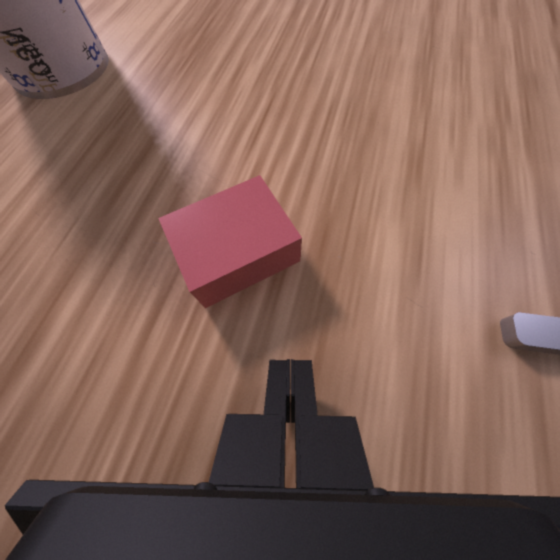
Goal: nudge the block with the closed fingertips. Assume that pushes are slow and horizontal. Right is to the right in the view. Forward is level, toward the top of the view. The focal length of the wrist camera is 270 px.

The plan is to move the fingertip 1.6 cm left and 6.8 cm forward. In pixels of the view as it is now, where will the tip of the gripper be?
[256, 230]

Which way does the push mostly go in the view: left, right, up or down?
up

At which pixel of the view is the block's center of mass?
[233, 240]

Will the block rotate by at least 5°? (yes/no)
yes

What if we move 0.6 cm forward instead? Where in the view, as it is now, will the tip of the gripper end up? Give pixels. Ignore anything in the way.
[290, 357]
